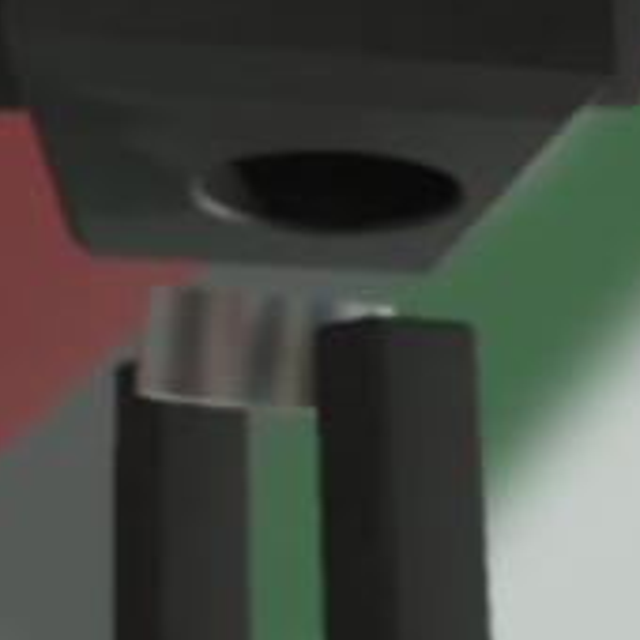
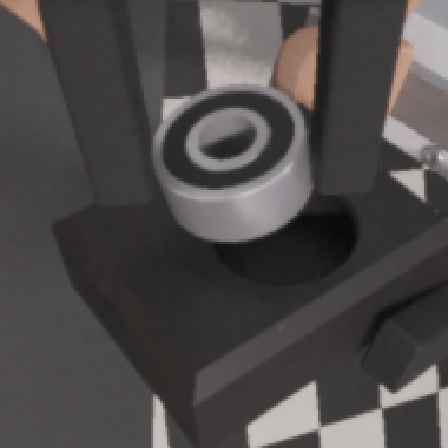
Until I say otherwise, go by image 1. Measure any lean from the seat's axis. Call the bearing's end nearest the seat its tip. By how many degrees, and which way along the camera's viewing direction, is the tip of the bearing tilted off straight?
10° toward the camera
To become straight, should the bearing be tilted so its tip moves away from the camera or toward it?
It should be tilted so its tip moves away from the camera.
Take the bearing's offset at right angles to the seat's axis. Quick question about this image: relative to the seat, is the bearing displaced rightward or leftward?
It's displaced leftward.
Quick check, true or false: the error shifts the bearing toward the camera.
False
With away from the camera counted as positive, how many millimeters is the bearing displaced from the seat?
4 mm
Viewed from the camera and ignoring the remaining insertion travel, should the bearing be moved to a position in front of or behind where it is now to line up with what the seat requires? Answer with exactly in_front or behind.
in_front
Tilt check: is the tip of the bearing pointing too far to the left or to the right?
right
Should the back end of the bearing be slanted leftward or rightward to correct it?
It should be slanted rightward.
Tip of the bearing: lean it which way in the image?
Left
